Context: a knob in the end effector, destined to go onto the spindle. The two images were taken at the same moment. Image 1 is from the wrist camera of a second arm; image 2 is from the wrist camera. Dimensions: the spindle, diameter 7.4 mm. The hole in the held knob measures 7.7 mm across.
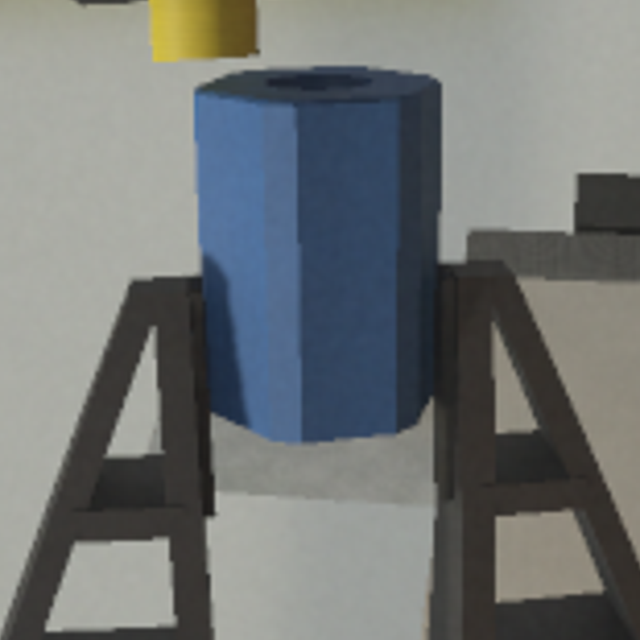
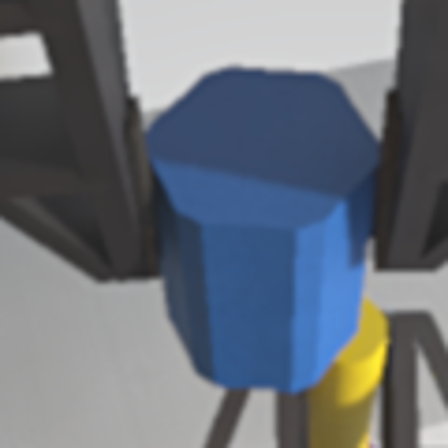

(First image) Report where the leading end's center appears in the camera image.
[318, 81]
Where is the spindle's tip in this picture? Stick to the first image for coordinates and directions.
[206, 58]
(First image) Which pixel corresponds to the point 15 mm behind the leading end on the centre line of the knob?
[321, 284]
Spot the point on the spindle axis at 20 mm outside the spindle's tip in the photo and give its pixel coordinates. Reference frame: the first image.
[222, 337]
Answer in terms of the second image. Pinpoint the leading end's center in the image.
[263, 315]
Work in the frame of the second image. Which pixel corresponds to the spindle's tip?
[347, 328]
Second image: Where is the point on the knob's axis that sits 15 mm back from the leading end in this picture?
[262, 214]
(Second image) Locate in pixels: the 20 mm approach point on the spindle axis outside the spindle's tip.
[359, 214]
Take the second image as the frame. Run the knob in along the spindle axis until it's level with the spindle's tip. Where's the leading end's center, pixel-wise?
[263, 325]
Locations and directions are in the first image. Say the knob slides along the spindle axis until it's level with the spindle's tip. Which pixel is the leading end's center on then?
[317, 52]
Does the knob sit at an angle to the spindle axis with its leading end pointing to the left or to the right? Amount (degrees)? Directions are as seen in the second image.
1° left
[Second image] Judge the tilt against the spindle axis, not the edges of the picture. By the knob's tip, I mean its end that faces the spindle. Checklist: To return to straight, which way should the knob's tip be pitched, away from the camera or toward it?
The tip should be pitched 6° away from the camera.
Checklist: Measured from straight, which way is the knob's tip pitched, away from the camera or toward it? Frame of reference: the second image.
The tip is pitched 6° toward the camera.
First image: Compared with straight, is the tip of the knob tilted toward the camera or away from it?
The tip is tilted 6° toward the camera.
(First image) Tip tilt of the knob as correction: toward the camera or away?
As correction, the tip should be tilted 6° away from the camera.
